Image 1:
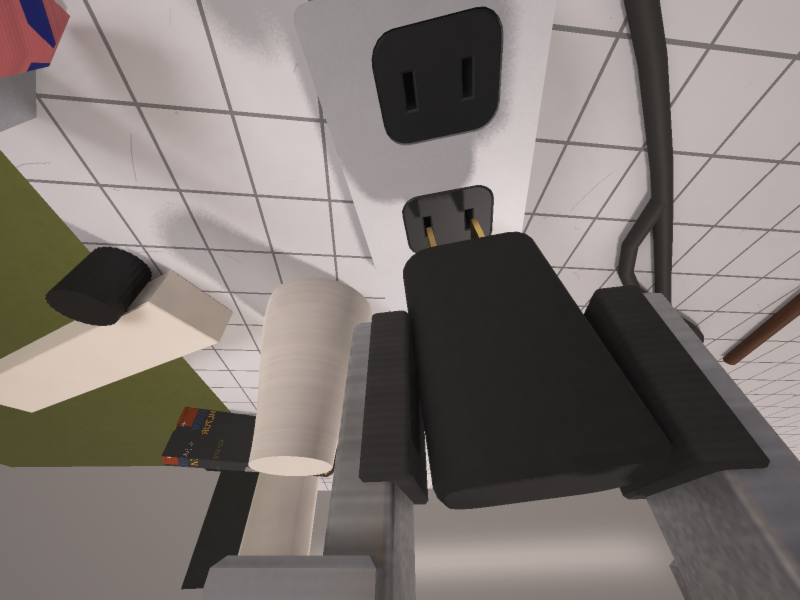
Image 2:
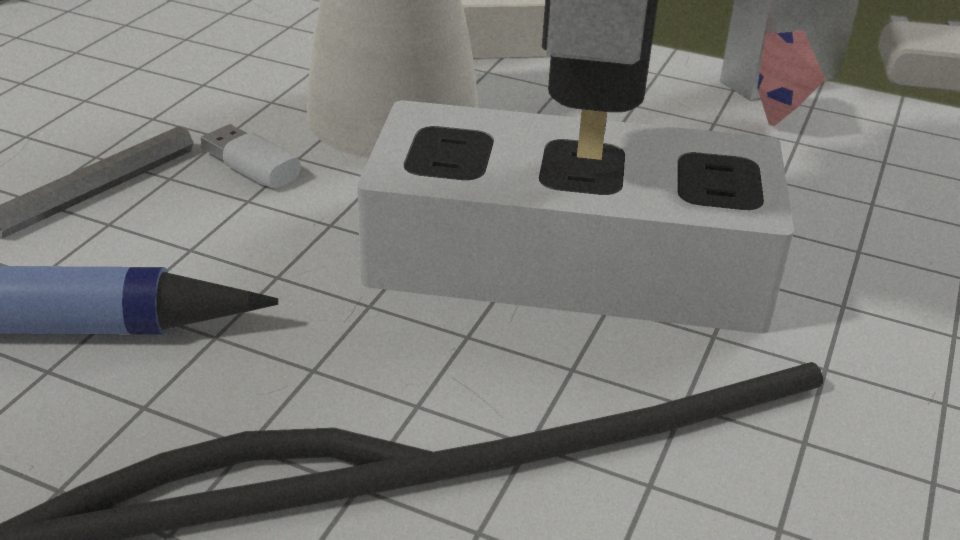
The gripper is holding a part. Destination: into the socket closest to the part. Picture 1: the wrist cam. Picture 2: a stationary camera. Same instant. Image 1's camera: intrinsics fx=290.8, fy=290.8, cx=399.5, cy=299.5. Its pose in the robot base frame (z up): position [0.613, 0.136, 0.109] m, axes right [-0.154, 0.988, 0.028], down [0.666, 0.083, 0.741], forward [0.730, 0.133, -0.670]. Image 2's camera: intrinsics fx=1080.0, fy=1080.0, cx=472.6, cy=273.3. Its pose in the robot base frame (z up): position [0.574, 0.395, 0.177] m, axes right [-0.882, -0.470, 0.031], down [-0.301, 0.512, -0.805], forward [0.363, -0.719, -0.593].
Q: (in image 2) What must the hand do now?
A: Swing the part's back end 4° further from the camera, pivoting on its leading end. Move the part 1.6 mm to the left. Then slide it straight in.
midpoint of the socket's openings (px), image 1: (448, 223)
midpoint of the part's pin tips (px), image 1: (451, 231)
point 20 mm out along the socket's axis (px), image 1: (459, 266)
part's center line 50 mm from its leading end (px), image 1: (510, 394)
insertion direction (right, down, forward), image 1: [-0.03, -0.74, 0.67]
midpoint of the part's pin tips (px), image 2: (591, 144)
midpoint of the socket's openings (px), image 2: (582, 165)
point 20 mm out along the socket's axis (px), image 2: (589, 97)
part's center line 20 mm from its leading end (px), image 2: (598, 77)
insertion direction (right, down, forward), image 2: [-0.03, 0.80, 0.59]
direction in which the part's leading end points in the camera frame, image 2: [-0.02, 0.77, 0.64]
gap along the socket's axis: 6.6 mm
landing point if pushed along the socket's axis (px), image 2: (588, 166)
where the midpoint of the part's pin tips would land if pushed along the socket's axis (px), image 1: (448, 219)
